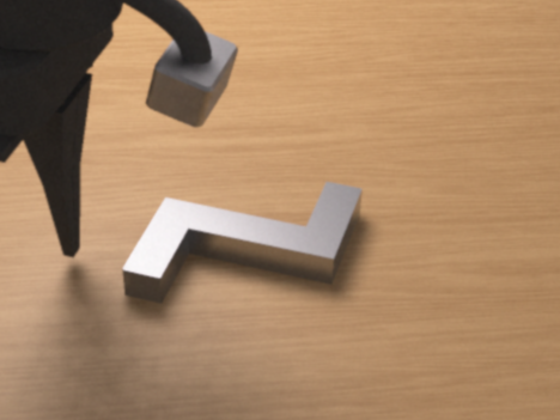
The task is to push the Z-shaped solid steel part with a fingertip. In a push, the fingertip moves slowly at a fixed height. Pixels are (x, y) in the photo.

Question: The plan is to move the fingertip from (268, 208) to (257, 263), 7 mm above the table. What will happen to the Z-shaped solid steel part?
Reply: It slides, and turns clockwise by about 15° (seen from above).
